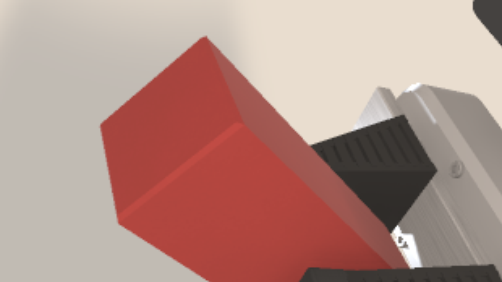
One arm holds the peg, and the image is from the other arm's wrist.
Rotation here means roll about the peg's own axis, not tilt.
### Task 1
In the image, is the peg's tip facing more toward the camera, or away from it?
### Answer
toward
